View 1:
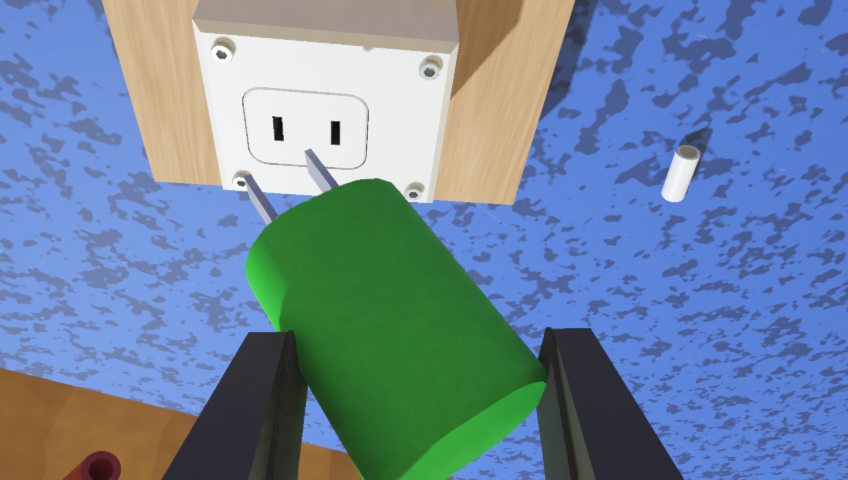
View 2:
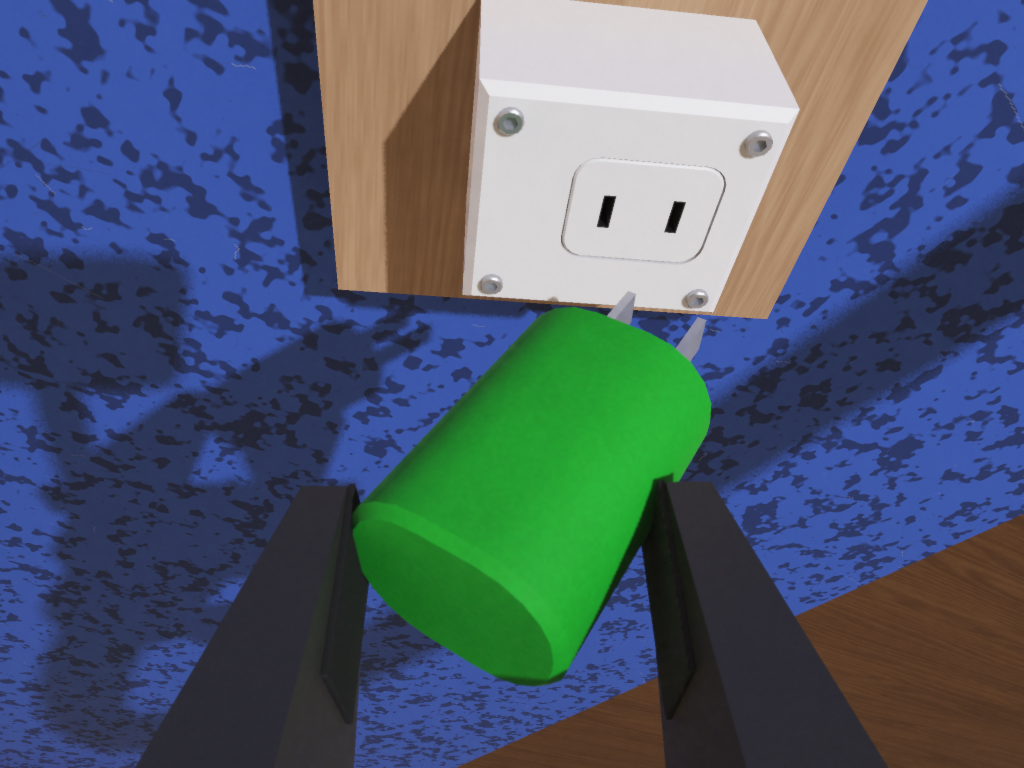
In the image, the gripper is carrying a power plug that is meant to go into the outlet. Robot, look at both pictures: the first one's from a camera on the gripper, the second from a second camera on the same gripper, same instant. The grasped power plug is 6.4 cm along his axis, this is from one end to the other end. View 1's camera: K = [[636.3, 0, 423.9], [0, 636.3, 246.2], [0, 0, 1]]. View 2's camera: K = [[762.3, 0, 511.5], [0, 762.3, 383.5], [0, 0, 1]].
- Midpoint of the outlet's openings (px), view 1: (306, 131)
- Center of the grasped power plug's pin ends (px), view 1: (279, 172)
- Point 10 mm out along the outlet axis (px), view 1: (302, 161)
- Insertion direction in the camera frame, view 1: [-0.01, -0.76, 0.65]
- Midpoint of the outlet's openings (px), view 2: (640, 214)
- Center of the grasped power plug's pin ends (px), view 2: (664, 318)
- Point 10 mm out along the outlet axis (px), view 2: (647, 250)
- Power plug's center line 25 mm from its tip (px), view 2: (597, 407)
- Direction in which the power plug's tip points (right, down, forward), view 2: [0.53, -0.59, 0.62]
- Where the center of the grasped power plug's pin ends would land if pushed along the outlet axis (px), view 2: (648, 242)
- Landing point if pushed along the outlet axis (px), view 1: (292, 108)
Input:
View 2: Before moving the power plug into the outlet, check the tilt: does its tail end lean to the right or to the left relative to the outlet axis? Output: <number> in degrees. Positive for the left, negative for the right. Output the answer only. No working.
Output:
29
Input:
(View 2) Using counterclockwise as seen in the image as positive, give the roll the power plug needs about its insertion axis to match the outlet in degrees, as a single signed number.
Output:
-6
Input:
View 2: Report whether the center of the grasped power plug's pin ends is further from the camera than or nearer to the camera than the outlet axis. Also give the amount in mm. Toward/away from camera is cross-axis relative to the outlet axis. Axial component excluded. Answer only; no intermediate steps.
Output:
Further, 6.8 mm
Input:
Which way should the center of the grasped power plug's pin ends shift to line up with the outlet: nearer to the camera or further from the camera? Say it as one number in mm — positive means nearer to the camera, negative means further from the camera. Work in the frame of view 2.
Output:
6.8
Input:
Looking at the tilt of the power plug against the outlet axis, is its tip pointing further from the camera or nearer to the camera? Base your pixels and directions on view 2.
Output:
Further
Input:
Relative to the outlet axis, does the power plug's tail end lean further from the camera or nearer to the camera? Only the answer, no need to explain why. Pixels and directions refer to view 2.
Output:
Nearer
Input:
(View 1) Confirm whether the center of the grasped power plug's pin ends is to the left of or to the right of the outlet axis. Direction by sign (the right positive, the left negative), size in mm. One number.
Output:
-4.0
